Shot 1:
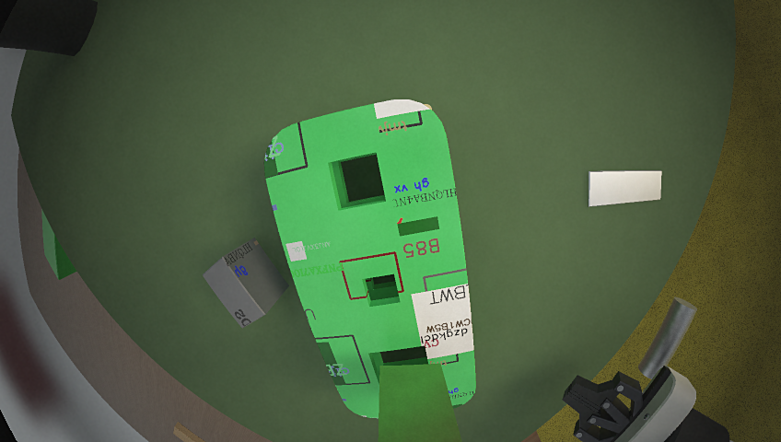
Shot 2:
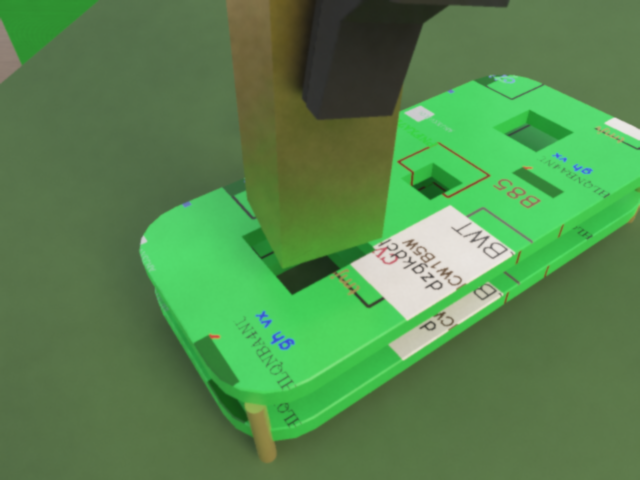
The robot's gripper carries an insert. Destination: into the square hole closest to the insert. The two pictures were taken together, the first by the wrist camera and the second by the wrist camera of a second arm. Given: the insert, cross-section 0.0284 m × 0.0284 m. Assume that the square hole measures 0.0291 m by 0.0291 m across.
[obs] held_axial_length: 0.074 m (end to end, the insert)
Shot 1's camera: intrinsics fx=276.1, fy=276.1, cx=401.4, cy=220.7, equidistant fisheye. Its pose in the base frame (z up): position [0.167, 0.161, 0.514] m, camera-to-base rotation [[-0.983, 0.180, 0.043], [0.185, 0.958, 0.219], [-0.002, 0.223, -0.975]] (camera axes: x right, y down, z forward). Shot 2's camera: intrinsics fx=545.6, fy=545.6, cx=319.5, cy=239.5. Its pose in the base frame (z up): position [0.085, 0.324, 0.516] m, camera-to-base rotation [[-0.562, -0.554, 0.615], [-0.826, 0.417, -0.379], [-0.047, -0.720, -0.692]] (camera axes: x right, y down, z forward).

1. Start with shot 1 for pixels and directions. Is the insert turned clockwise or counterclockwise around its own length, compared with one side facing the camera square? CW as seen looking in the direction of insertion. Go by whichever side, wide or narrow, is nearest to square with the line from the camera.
Clockwise
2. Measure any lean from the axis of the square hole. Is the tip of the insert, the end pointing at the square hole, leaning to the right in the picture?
No
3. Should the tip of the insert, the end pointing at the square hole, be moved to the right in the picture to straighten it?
Yes
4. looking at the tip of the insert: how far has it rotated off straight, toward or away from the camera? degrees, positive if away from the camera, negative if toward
+2.6°
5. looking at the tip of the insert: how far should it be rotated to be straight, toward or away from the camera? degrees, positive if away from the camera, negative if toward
-2.6°
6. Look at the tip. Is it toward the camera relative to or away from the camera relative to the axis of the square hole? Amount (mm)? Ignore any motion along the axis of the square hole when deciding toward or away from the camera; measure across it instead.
Toward, 0.6 mm
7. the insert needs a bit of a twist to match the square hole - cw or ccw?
ccw
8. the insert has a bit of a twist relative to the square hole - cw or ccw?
cw
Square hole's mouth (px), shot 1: (401, 369)
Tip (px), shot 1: (410, 385)
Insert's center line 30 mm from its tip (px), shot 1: (415, 432)
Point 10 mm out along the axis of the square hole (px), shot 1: (401, 382)
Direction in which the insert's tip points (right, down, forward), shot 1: [-0.05, -0.18, 0.98]
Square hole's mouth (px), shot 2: (307, 243)
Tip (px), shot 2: (312, 218)
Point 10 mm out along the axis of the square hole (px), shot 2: (305, 217)
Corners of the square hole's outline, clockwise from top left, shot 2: (241, 236), (320, 199), (376, 249), (291, 295)
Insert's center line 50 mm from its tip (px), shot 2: (313, 45)
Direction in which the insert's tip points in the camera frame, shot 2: [-0.02, 0.70, 0.71]
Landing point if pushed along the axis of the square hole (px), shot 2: (314, 251)
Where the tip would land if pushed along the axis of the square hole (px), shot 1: (409, 368)
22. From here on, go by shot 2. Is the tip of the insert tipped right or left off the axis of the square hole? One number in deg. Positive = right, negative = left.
-3.5
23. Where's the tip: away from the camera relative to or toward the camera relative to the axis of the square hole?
Toward
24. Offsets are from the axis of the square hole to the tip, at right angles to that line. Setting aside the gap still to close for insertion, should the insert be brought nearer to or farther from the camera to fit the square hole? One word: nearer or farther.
farther
